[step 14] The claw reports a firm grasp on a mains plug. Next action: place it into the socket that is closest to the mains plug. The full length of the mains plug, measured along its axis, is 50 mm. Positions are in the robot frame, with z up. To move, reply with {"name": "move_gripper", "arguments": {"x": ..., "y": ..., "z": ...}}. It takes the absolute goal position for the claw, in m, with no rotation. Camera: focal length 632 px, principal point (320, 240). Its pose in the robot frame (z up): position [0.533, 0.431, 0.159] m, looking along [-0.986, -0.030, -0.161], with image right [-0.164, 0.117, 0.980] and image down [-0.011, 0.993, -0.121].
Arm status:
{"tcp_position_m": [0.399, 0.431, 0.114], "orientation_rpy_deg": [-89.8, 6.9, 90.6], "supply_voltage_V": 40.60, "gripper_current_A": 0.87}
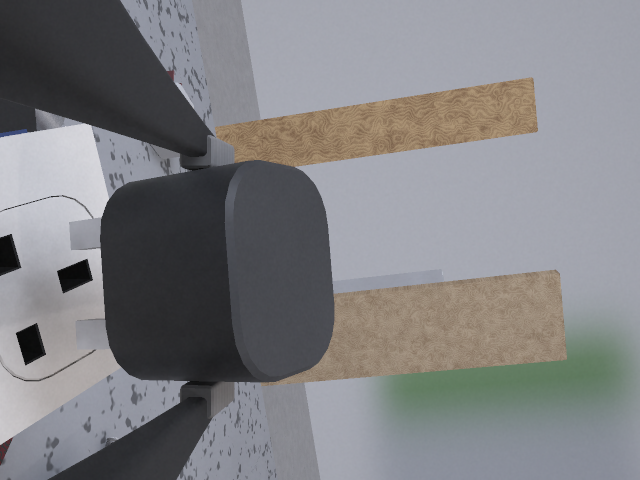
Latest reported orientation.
[-89.8, 6.9, 90.6]
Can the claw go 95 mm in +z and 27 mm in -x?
{"name": "move_gripper", "arguments": {"x": 0.372, "y": 0.431, "z": 0.209}}
